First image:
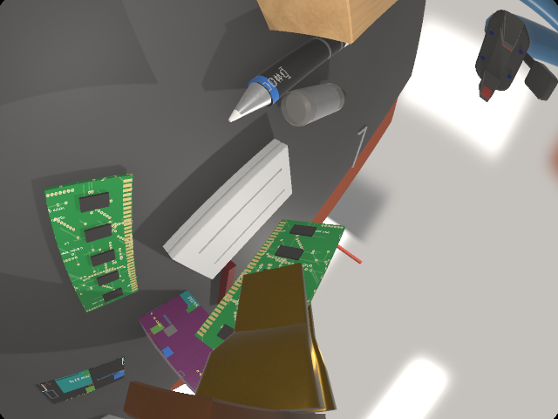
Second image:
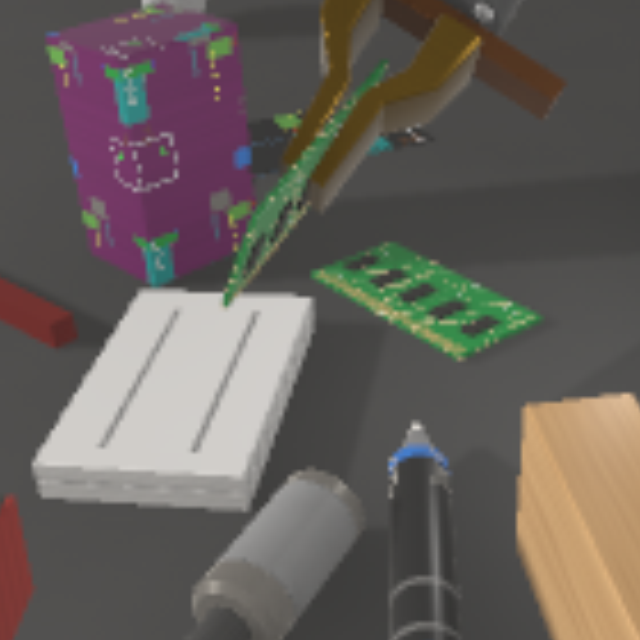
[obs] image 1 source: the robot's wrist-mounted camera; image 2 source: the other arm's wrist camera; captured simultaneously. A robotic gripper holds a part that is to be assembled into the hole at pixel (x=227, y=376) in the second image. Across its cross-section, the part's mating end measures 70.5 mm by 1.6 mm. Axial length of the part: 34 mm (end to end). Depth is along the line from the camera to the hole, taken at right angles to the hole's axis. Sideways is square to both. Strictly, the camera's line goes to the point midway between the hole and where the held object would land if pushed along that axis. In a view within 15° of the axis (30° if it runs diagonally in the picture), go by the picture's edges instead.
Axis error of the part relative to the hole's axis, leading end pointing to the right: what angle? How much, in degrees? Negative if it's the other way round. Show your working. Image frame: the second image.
Leading end at (288, 227)
30 mm back along its center line: (319, 146)
If it were straight, that would be at (278, 114)
The difference has a component of 35.9 px to the right
At about 4.03 px/mm, that's 35.9 / 4.03 = 8.9 mm
Its back end leans asin(8.9 / 30) = 17° that way, so its leading end points to the left
=> -17

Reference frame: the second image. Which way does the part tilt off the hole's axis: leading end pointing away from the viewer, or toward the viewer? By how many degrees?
Away, 25°

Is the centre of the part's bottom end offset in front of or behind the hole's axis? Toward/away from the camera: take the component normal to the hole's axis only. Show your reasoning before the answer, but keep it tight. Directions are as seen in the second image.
The second image: leading end at (288, 227), hole at (227, 376)
The first image: leading end at (244, 271), hole at (241, 208)
Let g be the gap along the axis, d the offset away from the second image's camera, and s the offset to the right in the second image
s ≈ 20.5 mm
In the second image it looks 37.1 mm out along the axis: 0.85 g + 0.52 d - 0.02 s = 37.1
In the first image it looks 21.5 mm across the axis (down is positive): 1.0 d + 0.05 s = 21.5
Solving: g = 31.6 mm, d = 20.5 mm
=> Behind

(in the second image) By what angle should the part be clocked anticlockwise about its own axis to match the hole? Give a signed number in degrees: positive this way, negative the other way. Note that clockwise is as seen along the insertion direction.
15
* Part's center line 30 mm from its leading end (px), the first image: (303, 290)
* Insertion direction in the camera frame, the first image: [-0.75, -0.54, 0.38]
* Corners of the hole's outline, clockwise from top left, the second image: (252, 313), (259, 313), (198, 450), (190, 449)
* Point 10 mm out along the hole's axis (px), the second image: (223, 343)
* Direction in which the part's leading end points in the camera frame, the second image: [-0.33, 0.44, 0.84]
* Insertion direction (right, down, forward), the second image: [0.03, 0.77, 0.64]
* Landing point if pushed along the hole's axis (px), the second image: (297, 331)
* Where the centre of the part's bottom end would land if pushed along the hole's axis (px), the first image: (201, 230)
